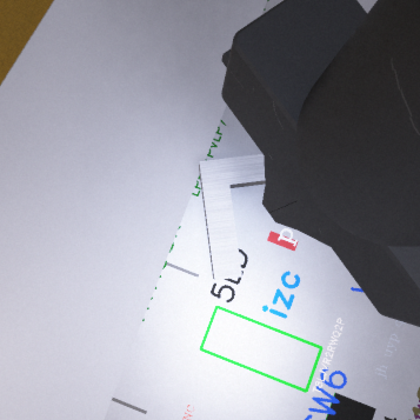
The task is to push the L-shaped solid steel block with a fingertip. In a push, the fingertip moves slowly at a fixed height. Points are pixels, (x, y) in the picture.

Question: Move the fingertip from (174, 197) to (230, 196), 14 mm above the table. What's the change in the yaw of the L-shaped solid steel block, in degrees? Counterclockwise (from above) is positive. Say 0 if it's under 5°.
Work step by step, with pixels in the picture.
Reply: In the picture, it goes mostly right.
The center of mass is at (241, 197).
The push's line passes through the center of mass.
Pushing right, through the center of mass, slides it with almost no turn.
Answer: 0
